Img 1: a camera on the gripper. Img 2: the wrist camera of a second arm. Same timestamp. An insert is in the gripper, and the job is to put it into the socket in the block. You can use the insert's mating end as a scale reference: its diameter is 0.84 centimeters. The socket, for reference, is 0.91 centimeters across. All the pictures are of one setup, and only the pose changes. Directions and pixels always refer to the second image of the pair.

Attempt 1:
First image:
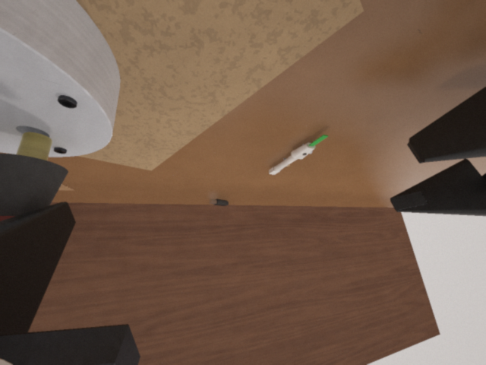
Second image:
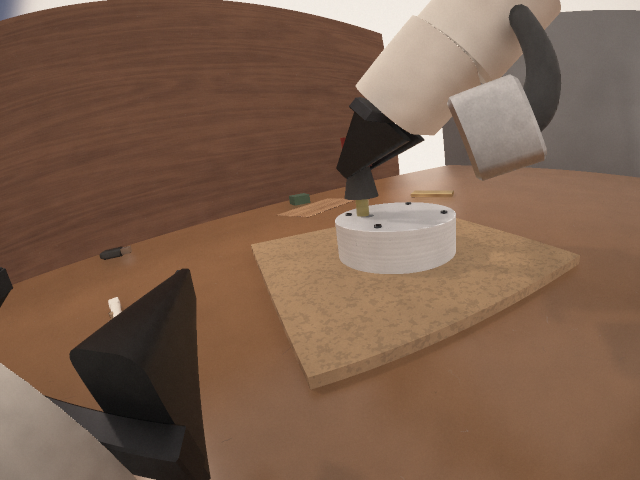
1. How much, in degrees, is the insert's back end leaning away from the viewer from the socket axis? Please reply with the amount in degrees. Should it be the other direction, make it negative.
0
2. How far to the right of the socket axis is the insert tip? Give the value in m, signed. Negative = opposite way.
-0.0026
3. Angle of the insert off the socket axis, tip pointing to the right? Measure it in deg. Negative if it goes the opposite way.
0
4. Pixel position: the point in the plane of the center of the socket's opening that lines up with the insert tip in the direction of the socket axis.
[363, 215]
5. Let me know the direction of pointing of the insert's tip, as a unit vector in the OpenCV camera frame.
[0.12, 0.95, 0.28]

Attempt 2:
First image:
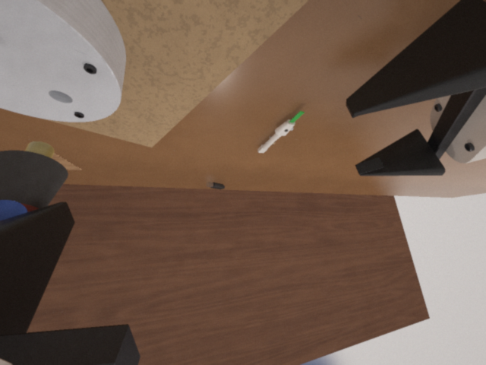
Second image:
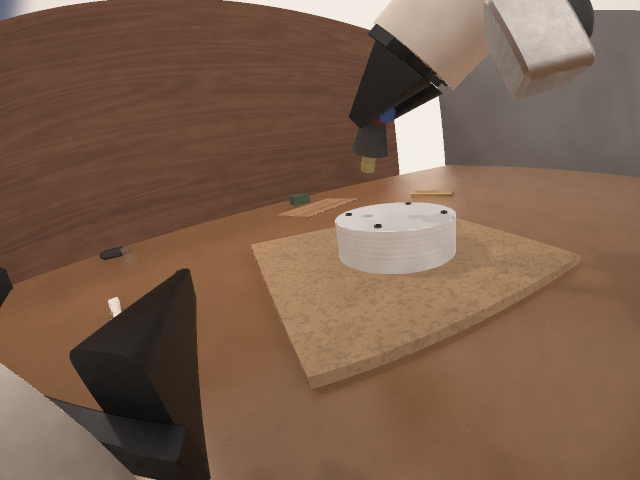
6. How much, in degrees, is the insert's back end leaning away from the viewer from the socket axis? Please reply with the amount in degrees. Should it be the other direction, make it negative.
-17
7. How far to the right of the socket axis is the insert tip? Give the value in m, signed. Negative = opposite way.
0.0030
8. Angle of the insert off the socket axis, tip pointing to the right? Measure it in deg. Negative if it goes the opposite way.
-12
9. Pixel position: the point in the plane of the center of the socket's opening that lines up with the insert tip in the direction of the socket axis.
[371, 216]
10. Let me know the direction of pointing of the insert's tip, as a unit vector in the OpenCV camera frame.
[-0.06, 0.82, 0.57]

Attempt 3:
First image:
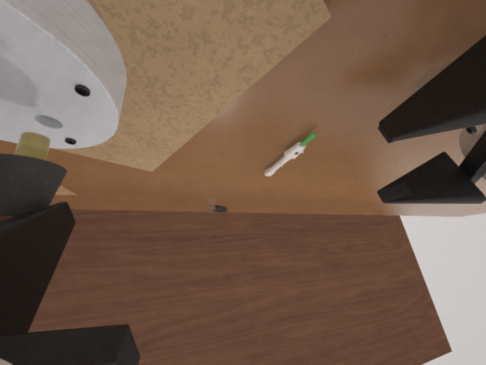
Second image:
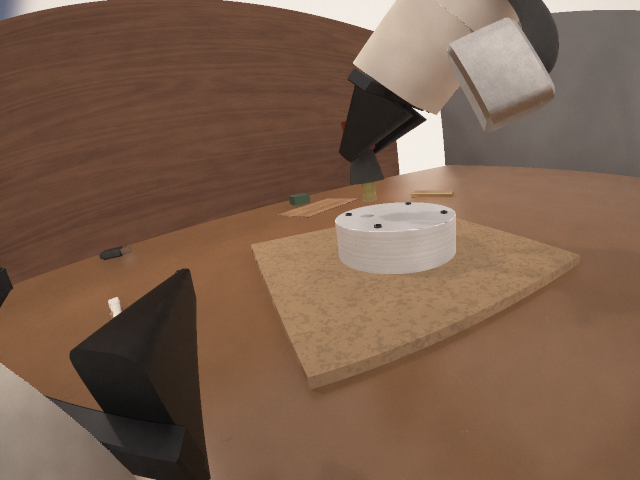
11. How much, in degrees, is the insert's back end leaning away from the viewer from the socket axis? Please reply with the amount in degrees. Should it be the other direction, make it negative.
2
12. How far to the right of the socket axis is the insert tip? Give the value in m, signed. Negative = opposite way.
0.0030
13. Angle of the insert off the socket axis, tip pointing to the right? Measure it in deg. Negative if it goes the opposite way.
4
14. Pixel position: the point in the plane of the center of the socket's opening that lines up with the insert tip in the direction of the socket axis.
[371, 216]
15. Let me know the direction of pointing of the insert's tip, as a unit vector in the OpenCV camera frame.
[0.19, 0.95, 0.24]

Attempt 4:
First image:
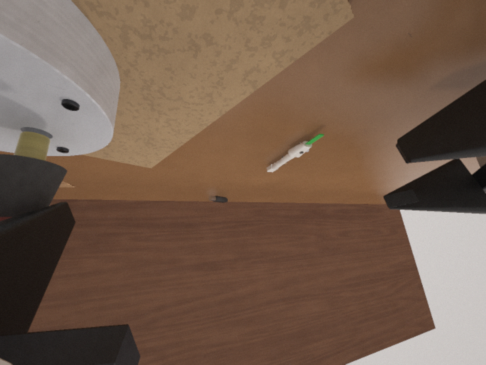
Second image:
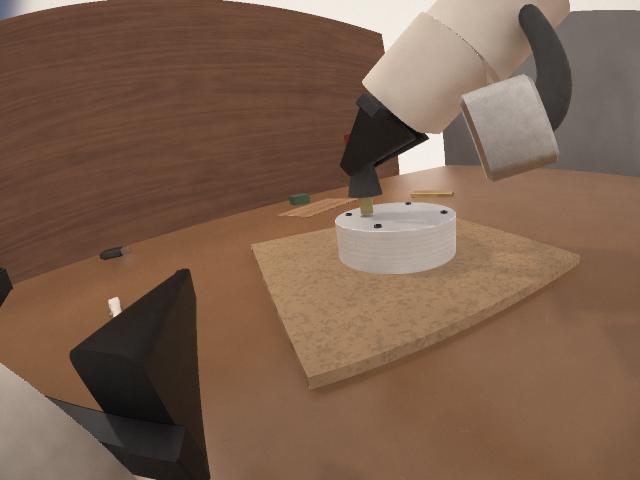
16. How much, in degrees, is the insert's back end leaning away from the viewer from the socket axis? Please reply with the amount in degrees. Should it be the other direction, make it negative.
0
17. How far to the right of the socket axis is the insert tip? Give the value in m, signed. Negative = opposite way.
0.0001
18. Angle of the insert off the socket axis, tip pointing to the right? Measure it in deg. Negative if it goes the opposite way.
0
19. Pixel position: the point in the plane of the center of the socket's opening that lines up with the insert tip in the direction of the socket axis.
[367, 216]
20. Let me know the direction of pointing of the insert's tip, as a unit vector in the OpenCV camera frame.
[0.13, 0.95, 0.28]

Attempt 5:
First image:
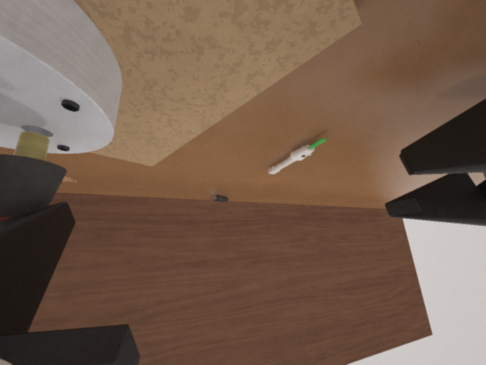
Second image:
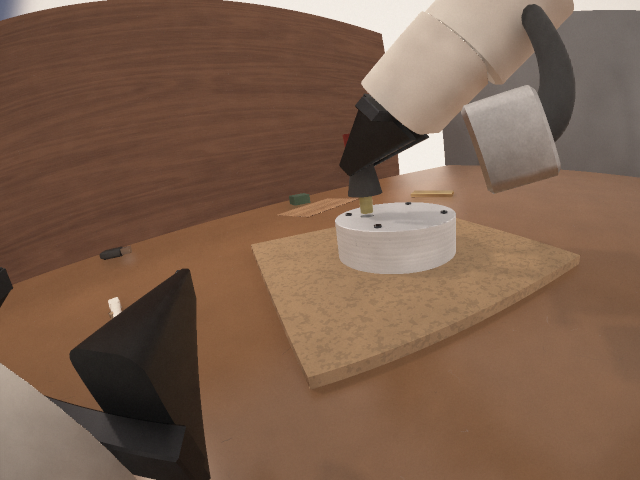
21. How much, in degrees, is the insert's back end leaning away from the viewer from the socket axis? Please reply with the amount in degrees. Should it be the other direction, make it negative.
-2
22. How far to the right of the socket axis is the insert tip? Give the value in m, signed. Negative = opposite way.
0.0001
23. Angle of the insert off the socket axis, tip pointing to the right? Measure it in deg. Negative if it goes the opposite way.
1
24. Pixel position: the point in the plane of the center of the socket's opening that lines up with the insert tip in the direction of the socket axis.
[367, 215]
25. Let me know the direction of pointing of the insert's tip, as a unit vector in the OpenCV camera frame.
[0.14, 0.94, 0.31]

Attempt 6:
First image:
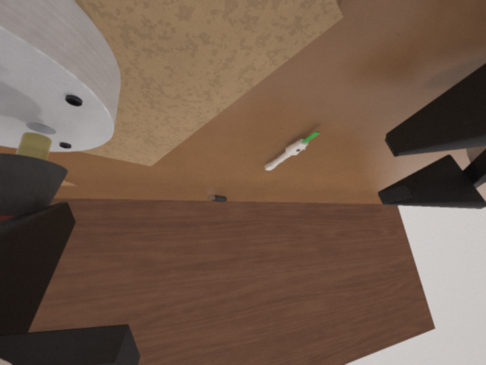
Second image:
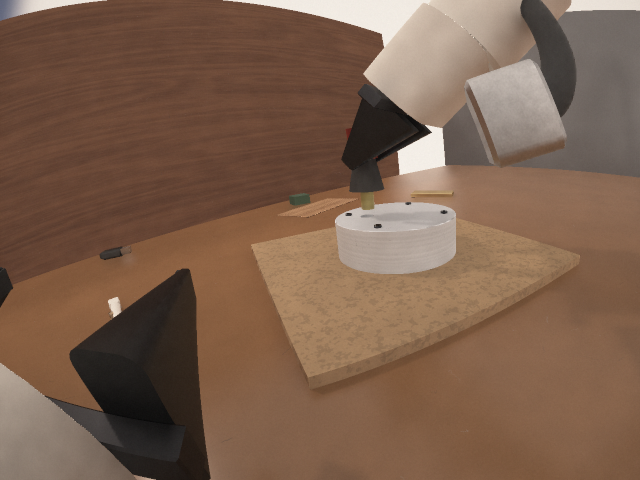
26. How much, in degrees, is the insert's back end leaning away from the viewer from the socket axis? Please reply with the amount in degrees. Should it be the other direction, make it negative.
0
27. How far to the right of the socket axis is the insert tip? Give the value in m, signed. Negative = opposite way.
0.0011
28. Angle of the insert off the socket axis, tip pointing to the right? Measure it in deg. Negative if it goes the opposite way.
-1
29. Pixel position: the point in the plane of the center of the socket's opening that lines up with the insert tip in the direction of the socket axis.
[368, 216]
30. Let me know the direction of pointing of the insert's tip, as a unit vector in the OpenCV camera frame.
[0.11, 0.95, 0.30]
